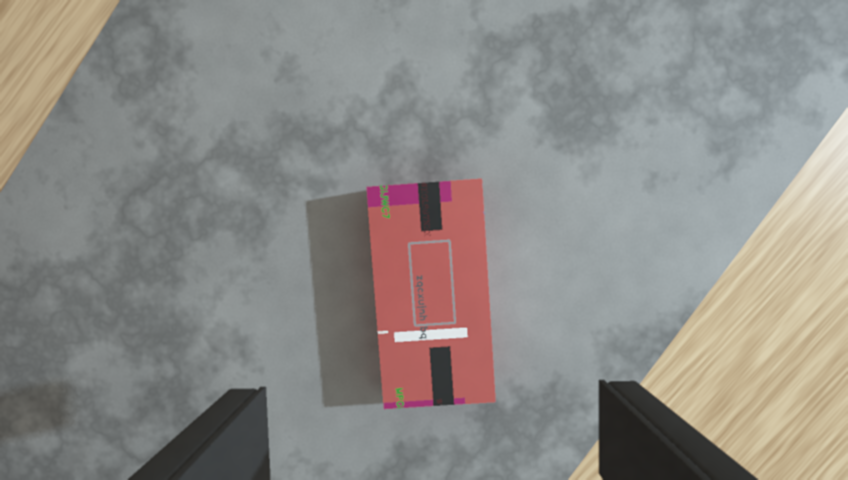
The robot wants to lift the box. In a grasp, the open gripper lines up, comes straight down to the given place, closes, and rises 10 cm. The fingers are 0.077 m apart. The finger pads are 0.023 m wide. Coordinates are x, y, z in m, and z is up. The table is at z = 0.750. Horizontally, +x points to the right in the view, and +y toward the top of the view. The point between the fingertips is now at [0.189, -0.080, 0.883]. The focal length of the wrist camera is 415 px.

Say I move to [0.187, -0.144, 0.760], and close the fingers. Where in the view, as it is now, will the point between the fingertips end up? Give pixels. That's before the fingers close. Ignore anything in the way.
[425, 425]

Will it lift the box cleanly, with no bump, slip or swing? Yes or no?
No
